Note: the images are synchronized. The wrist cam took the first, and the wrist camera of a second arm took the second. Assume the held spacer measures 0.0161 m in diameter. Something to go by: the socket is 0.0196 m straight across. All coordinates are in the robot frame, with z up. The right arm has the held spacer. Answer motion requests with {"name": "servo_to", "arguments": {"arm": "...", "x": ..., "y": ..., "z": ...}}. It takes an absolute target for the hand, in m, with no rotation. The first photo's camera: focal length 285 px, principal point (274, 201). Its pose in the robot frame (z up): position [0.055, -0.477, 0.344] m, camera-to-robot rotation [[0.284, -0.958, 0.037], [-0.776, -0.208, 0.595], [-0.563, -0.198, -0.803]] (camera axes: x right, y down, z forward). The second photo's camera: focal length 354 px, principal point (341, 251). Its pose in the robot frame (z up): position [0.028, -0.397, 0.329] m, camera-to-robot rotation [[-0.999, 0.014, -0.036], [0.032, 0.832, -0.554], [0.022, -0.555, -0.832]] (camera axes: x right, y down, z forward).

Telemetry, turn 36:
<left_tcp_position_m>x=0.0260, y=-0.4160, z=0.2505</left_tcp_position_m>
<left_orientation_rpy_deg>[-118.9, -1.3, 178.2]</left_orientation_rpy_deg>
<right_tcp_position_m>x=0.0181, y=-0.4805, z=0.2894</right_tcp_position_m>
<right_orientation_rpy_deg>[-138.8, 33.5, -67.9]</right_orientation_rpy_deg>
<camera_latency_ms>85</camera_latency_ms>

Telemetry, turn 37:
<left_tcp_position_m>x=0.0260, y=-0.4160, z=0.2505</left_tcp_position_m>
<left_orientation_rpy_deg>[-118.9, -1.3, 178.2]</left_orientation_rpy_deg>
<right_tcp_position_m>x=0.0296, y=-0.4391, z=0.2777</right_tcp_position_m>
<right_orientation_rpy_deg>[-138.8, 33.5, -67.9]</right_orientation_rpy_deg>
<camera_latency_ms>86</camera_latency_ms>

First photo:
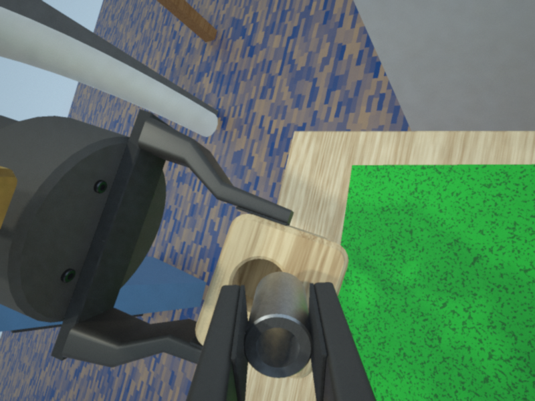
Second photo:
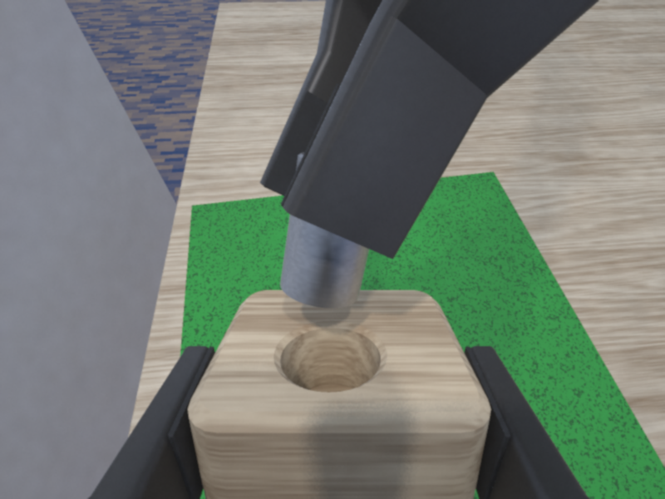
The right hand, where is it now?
x=0.0296, y=-0.4391, z=0.2777
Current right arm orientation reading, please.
[-138.8, 33.5, -67.9]
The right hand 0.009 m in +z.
{"name": "servo_to", "arguments": {"arm": "right", "x": 0.0296, "y": -0.4391, "z": 0.2867}}
